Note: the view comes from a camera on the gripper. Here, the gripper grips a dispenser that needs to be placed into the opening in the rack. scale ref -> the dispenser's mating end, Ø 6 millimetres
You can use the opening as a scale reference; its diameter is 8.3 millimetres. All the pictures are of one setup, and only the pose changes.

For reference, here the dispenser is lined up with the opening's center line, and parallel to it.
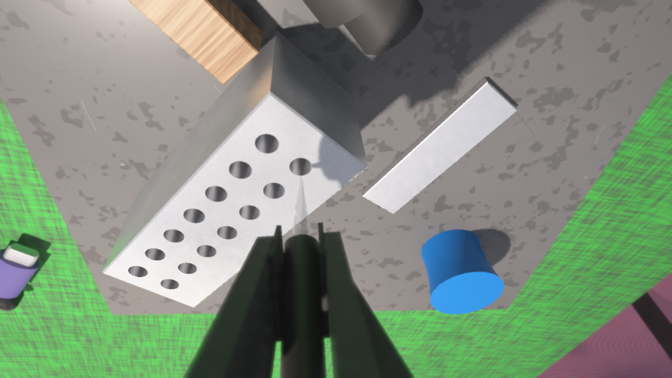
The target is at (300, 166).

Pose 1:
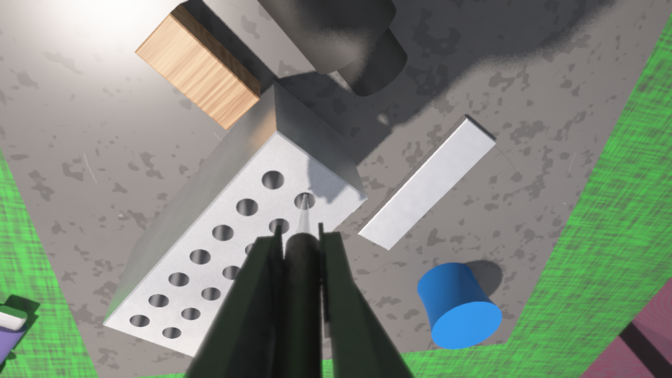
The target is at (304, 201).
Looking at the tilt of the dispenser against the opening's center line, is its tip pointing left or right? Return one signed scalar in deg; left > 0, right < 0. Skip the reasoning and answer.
-5

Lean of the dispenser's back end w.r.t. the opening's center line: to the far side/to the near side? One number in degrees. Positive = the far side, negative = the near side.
-6

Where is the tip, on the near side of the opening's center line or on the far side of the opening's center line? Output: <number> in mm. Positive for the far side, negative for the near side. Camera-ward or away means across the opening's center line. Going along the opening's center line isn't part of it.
-5

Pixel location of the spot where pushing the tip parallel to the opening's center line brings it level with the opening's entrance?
(304, 189)

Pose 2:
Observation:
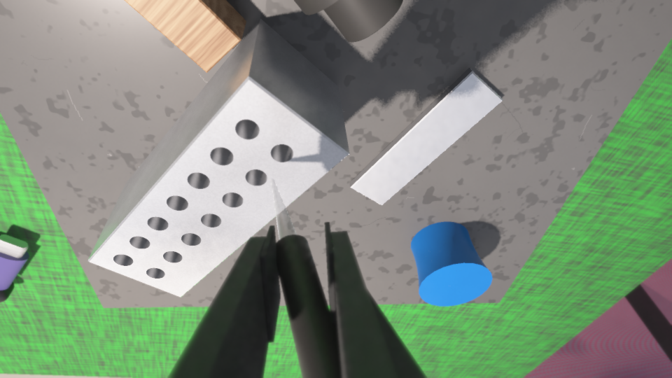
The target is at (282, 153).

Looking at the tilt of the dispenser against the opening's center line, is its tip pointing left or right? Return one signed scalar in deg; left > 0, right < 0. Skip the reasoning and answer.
12

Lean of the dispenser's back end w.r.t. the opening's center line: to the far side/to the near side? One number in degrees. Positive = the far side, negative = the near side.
-2

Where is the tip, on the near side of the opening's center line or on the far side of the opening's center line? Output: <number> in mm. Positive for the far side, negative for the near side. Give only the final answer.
4

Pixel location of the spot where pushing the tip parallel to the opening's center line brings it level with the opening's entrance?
(273, 161)

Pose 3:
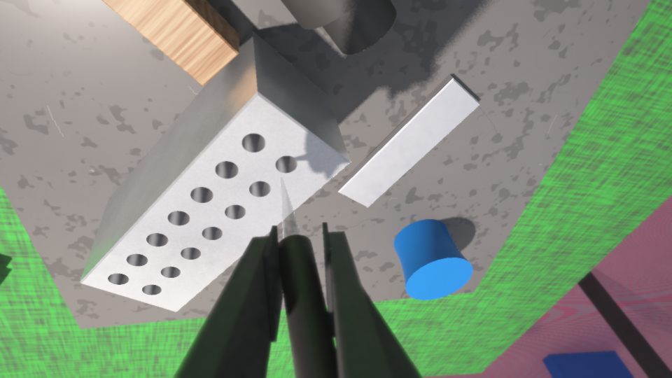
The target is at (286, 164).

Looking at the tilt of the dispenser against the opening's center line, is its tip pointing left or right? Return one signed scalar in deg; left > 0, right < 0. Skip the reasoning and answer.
2

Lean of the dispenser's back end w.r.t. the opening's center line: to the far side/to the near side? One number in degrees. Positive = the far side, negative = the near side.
0

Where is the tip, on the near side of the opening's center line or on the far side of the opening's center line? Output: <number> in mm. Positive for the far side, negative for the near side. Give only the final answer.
-2

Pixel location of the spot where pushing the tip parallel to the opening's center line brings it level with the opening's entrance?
(279, 161)

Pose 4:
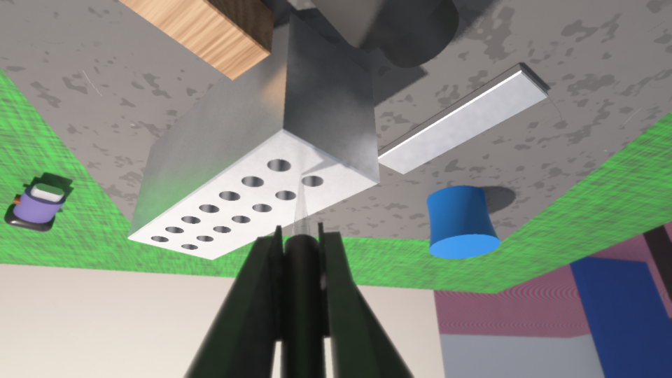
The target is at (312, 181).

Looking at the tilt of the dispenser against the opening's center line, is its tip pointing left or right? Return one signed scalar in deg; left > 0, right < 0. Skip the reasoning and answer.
2

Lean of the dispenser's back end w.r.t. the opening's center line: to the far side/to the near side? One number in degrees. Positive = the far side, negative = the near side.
-20

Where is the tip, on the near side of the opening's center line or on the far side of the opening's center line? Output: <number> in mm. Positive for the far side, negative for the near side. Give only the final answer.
-4

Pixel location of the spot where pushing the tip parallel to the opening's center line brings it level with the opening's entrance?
(300, 174)

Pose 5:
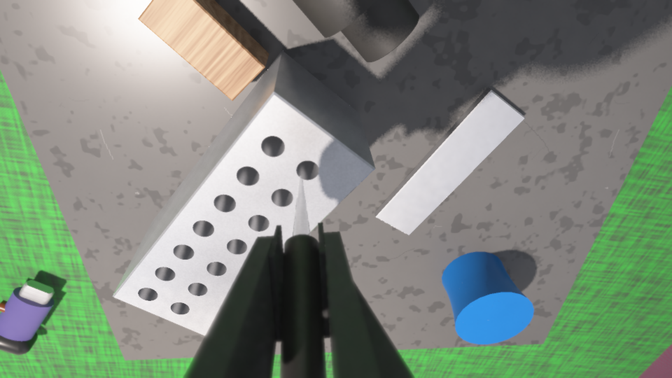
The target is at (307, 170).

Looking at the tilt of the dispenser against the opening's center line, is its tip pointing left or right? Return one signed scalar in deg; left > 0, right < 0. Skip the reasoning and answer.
1

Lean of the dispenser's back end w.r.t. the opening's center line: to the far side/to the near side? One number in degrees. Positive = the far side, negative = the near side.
9

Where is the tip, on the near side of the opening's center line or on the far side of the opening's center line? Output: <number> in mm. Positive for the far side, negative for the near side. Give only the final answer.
0

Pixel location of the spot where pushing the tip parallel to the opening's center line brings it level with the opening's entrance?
(300, 170)

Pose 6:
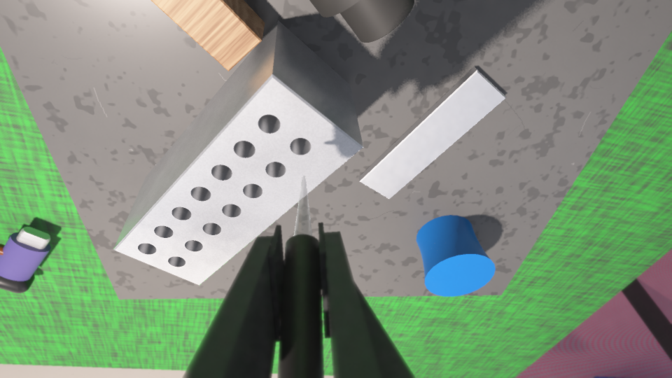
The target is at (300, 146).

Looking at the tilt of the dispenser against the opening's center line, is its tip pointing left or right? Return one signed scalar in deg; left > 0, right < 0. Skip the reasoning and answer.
-1

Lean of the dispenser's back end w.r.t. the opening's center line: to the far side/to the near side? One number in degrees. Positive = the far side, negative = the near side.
0

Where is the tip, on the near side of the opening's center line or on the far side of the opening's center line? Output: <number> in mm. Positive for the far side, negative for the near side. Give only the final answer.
-1

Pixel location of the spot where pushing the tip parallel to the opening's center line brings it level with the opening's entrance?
(303, 145)

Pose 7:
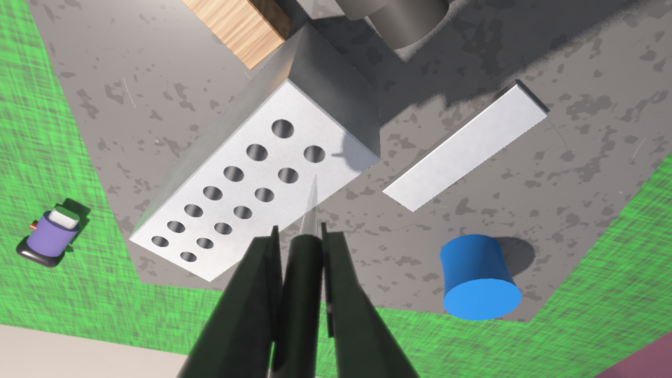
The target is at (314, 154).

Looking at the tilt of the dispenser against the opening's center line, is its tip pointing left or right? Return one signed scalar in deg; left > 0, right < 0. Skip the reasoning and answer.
1

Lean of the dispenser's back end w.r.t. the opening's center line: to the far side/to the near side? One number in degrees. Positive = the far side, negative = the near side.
0

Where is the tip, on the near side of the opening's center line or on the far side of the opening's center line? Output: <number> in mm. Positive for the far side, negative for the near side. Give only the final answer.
0

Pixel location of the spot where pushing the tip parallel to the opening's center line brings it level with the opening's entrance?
(318, 155)
